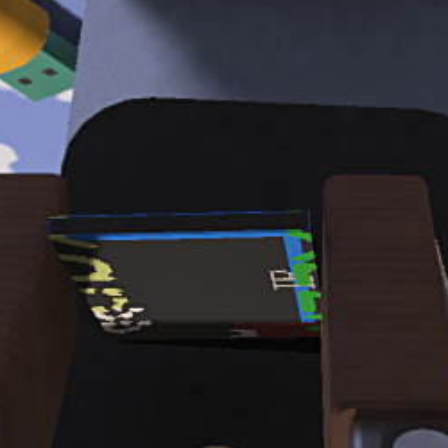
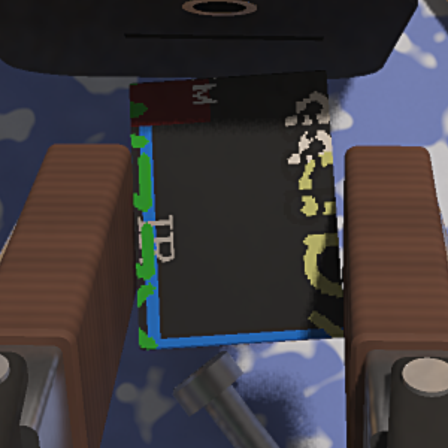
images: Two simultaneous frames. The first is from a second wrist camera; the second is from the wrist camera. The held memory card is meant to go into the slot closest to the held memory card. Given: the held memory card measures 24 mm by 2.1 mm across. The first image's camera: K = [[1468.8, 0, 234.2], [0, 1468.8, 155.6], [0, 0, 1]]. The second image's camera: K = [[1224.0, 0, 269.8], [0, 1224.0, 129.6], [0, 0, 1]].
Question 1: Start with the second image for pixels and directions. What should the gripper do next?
Swing the held memory card's tail end 4° to the left and 5° away from the viewer, pivoting on its leading end. Twist it 3° clockwise, as seen from its tail end. Shift the held memory card 0.6 mm to the left and 1.2 mm away from the viewer. Then push it straight in.
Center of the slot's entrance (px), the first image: (226, 337)
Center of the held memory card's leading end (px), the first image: (219, 329)
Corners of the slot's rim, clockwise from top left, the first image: (121, 321), (335, 332), (334, 354), (118, 342)
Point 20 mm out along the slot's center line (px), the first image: (220, 265)
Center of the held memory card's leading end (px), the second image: (228, 78)
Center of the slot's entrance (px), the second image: (224, 37)
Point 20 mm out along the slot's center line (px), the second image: (221, 199)
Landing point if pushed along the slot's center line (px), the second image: (228, 35)
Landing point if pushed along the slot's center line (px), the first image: (220, 347)
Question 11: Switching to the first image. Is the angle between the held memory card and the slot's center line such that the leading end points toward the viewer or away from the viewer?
Away
